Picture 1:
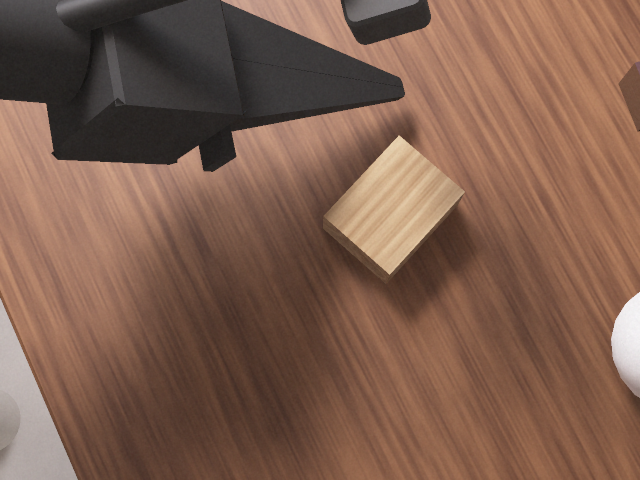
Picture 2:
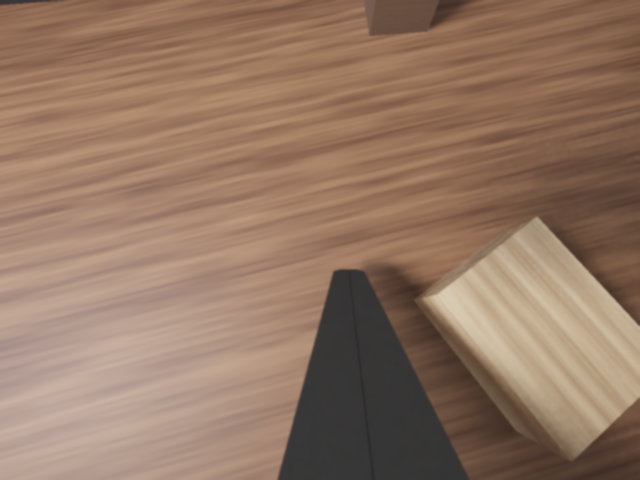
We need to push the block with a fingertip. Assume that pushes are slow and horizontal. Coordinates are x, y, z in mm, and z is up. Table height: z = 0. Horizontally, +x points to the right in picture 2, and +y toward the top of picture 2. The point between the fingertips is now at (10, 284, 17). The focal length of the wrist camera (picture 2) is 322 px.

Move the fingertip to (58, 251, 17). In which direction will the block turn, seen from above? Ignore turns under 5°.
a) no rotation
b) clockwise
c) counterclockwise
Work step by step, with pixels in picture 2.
The push goes from (348, 273) to (495, 374).
In picture 2, it goes mostly right.
The center of mass is at (526, 327). Projected to the push's height, it's at (534, 327).
The push's line passes below the center of mass.
Pushing right, below the center of mass, turns it counterclockwise.
Answer: c

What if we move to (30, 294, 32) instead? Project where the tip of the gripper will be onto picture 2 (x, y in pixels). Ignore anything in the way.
(414, 234)

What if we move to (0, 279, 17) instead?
(319, 287)

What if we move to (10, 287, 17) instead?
(347, 264)

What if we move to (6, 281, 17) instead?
(335, 281)
